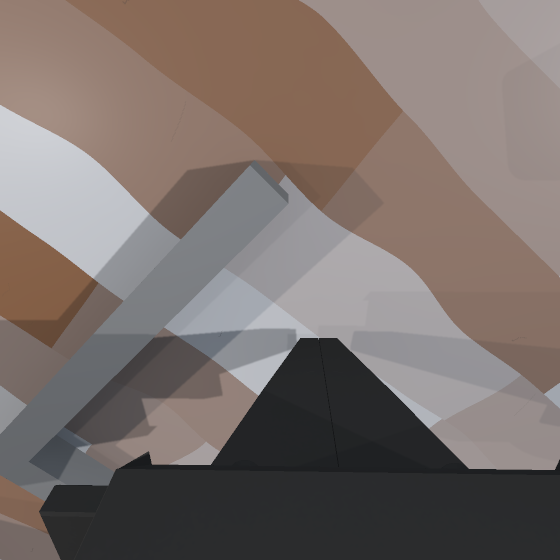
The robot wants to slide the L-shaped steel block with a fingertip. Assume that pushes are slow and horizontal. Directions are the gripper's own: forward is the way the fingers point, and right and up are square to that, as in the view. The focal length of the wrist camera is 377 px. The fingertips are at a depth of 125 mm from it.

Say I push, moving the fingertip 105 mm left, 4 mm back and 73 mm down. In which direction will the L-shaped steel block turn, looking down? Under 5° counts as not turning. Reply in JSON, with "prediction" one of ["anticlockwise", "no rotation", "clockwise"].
{"prediction": "clockwise"}

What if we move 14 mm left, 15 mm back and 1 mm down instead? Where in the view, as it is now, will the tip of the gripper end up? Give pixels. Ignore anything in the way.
[274, 377]
